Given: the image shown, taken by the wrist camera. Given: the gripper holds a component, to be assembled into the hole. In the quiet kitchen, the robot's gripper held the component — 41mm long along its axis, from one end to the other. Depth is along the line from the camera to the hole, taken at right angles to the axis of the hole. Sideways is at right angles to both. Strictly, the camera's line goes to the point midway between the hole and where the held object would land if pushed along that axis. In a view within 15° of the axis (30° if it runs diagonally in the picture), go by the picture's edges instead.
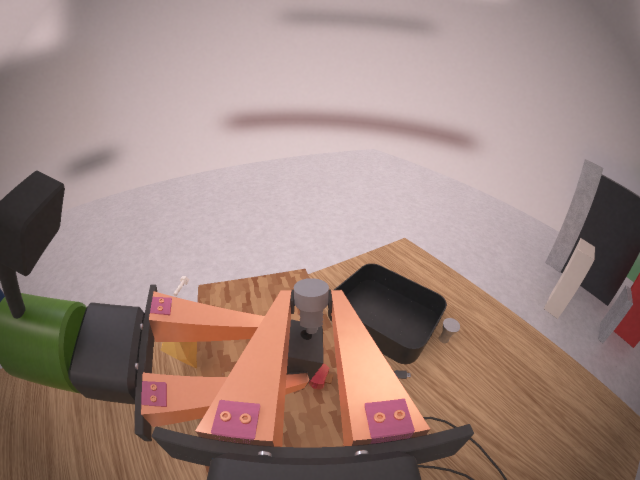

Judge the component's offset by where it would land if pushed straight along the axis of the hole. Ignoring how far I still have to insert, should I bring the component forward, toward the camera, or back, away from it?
I should bring it forward.

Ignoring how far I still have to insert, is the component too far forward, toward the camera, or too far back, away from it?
It's too far back.

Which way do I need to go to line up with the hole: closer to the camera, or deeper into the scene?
Closer to the camera.

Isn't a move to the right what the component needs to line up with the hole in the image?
No

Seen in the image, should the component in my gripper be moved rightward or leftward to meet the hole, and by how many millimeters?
Leftward, 2 mm

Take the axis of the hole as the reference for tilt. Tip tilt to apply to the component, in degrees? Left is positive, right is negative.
+21°

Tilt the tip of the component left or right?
Left

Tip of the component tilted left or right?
Right

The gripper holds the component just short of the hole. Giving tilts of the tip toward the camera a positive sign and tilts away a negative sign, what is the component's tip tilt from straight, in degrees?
+4°

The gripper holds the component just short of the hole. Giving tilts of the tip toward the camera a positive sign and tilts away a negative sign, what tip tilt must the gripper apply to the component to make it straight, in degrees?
-4°
